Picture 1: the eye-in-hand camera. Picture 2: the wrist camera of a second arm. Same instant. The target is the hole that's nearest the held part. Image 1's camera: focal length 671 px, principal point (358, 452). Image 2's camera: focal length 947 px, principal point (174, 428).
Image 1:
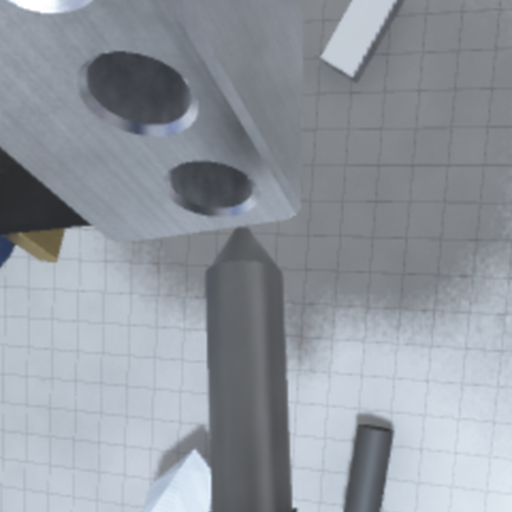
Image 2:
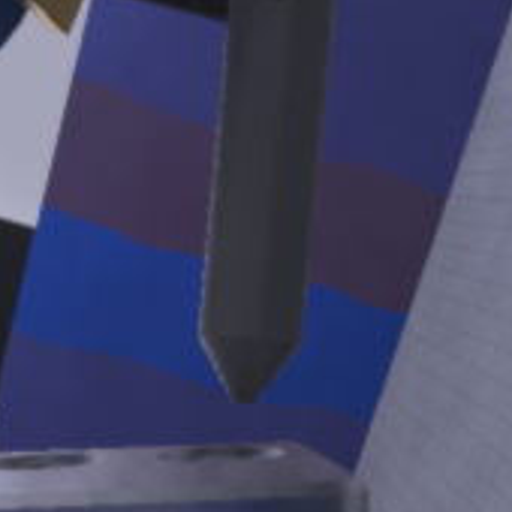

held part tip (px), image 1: (242, 230)
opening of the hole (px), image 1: (211, 190)
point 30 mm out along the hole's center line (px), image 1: (203, 354)
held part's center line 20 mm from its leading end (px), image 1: (246, 342)
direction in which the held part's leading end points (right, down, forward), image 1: [-0.05, -0.99, 0.09]
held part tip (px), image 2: (243, 402)
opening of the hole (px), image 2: (220, 453)
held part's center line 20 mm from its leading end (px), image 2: (258, 249)
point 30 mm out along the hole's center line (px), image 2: (212, 214)
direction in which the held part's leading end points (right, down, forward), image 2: [-0.09, 0.99, 0.06]
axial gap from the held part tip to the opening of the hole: 0.6 cm
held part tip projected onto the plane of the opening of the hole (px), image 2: (244, 449)
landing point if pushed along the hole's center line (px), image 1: (243, 199)
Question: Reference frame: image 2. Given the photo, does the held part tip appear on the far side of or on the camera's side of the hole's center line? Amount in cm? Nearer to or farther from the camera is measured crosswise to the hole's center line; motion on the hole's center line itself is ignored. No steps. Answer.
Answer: 0.5 cm to the far side
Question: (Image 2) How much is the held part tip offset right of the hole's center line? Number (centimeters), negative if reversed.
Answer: 0.3
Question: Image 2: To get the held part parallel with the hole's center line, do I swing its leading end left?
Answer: no
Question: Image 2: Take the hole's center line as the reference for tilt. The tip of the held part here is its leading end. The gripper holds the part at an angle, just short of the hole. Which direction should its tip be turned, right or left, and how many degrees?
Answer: Right, 7 degrees
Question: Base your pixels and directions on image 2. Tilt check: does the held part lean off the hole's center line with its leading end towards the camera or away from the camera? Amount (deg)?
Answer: 2° towards
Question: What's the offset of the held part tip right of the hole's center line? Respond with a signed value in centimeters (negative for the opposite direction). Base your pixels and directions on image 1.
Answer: 0.6
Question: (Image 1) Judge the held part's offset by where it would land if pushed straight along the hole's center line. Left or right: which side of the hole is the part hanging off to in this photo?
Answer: right
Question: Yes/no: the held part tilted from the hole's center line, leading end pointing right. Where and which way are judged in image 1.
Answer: no
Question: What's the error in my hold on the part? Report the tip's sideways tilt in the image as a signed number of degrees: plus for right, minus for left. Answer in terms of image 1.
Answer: -4°
